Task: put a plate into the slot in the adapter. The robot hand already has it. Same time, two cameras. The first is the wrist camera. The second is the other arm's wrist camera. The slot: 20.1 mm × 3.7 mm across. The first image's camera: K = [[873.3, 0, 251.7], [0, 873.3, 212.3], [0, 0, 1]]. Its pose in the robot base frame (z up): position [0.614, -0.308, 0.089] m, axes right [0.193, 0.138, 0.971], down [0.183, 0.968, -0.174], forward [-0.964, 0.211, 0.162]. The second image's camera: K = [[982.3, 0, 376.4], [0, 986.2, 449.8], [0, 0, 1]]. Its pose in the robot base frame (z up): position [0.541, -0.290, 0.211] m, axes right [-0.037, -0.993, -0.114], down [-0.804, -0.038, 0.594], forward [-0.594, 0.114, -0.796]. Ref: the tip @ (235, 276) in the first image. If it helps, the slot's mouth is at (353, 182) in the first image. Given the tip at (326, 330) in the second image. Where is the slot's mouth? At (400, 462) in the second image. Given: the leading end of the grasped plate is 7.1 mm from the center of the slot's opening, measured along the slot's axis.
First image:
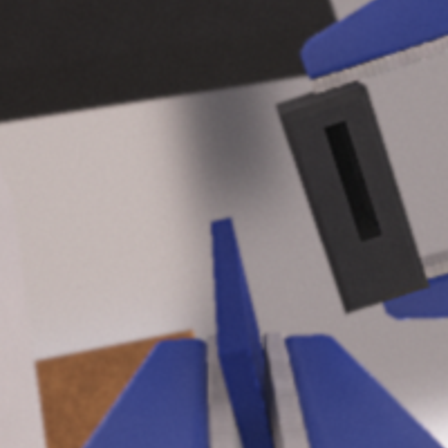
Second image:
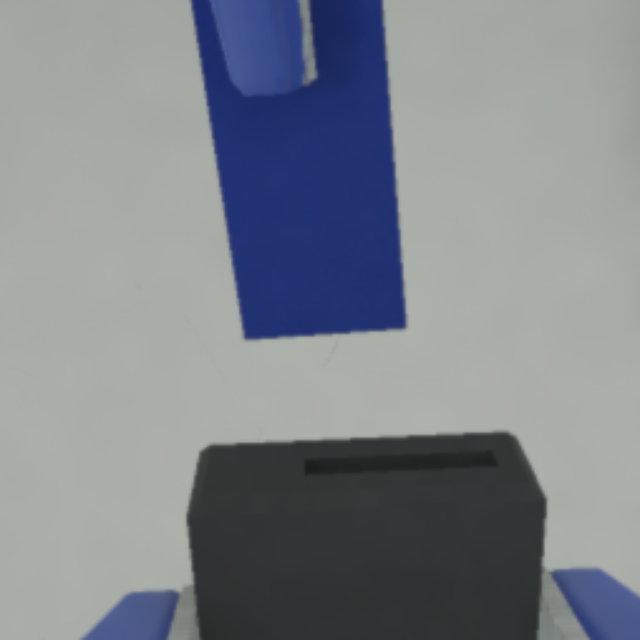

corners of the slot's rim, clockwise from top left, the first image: (323, 127), (345, 120), (382, 235), (360, 242)
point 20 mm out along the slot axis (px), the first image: (369, 207)
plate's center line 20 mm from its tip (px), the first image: (241, 326)
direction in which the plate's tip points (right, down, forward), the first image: [-0.06, -0.27, 0.96]
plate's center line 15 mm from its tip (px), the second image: (311, 207)
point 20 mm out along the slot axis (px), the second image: (399, 275)
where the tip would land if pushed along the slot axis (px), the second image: (328, 385)
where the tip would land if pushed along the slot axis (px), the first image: (236, 264)
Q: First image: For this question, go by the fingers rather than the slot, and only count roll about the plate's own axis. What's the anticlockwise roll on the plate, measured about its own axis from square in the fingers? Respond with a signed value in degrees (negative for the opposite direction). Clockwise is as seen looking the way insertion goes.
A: 12.4
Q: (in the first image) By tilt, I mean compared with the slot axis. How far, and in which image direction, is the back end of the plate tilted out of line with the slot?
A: 3.3° to the right
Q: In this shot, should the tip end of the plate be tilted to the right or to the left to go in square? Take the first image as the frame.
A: It should be tilted to the right.
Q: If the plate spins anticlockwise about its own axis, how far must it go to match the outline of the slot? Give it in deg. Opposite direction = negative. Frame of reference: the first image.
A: 5.9
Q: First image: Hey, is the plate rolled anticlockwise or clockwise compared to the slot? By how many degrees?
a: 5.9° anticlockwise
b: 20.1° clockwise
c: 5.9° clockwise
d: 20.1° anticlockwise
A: c
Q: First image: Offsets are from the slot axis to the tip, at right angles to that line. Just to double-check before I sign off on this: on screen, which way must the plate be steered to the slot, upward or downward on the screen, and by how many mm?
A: Upward, 14 mm
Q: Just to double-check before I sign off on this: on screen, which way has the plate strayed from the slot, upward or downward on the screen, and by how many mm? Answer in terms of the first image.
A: Downward, 14 mm
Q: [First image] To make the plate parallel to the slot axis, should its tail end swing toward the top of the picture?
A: yes
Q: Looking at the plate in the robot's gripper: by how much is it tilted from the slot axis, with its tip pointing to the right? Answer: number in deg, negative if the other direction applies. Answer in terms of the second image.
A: 4.1
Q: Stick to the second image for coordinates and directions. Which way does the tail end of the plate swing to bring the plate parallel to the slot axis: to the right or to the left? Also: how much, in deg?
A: right, 4.1°
